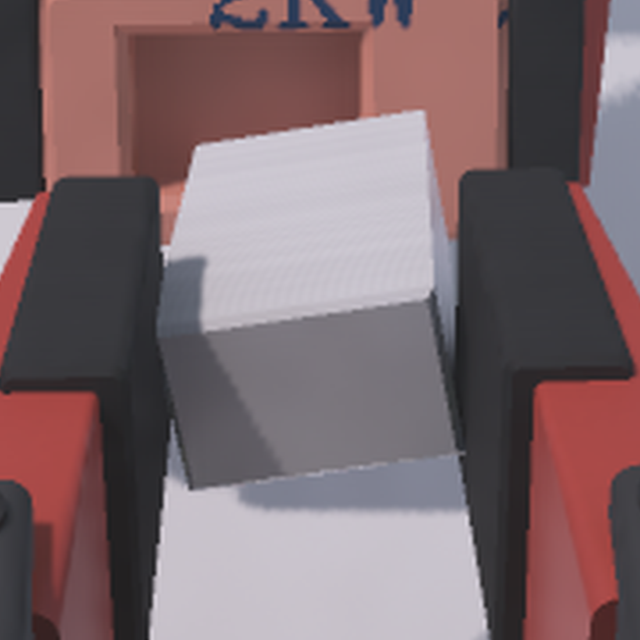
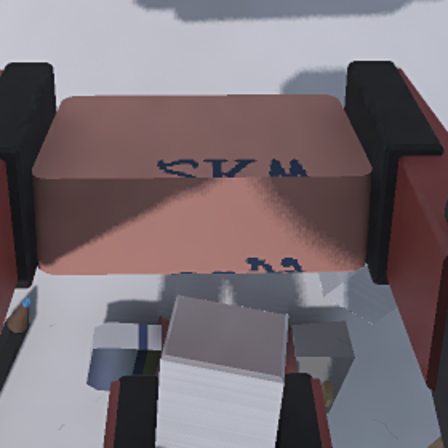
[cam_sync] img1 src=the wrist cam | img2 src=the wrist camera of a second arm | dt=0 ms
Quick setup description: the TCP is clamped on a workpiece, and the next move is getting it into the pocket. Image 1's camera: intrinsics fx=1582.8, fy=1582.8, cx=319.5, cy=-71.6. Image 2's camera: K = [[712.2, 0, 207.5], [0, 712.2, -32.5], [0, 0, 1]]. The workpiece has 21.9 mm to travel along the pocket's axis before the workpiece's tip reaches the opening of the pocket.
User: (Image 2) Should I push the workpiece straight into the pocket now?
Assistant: No. Tilt the workpiece's rear end 4° to the right and 8° toward the viewer, pivoting on its leading end. Twist it 10° clockwise, as seen from its rear end. Move the workpiece 7.4 mm to the left. Then push it straight in.
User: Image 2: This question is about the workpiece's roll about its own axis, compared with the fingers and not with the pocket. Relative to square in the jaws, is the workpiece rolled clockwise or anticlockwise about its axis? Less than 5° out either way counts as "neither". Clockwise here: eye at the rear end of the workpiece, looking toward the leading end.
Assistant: Anticlockwise
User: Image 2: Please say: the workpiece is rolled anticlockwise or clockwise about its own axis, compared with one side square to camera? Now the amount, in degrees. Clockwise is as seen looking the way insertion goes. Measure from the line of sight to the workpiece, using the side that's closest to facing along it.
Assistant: Anticlockwise, 3°
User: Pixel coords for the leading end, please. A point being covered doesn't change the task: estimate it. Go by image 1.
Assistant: [324, 194]
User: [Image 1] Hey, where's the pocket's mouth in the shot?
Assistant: [246, 117]
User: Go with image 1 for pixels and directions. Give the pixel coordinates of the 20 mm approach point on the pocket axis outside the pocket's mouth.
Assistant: [240, 179]
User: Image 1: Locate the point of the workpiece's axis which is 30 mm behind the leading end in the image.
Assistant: [309, 388]
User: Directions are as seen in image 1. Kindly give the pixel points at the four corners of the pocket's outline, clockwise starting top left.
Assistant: [127, 36], [361, 33], [362, 196], [132, 200]
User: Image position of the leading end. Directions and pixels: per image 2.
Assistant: [227, 333]
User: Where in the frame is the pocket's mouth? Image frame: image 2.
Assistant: [182, 222]
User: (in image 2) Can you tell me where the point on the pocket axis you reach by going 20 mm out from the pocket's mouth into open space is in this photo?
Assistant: [183, 328]
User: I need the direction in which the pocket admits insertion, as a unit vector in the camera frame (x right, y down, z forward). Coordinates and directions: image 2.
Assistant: [0.00, -0.97, -0.23]
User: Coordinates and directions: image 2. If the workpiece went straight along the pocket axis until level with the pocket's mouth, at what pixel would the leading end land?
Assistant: [228, 219]
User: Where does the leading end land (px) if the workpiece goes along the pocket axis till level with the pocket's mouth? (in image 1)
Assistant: [318, 124]
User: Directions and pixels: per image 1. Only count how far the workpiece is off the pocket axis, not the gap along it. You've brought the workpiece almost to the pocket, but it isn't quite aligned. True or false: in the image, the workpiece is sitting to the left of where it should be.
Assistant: False
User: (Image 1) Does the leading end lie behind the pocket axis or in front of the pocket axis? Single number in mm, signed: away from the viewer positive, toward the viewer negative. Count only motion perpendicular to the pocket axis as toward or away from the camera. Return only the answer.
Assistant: 0.7
